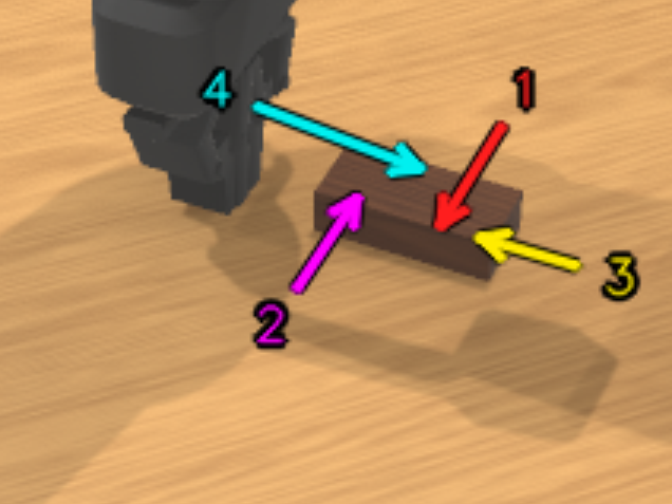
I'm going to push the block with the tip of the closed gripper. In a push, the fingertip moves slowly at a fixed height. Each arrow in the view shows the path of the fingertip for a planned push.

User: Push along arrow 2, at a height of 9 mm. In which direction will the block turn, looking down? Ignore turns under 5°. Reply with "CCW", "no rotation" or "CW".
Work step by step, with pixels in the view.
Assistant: The push goes from (297, 288) to (357, 198).
In the view, it goes mostly up.
The center of mass is at (417, 210). Projected to the push's height, it's at (417, 205).
The push's line passes left of the center of mass.
Pushing up, left of the center of mass, turns it clockwise.
Answer: CW
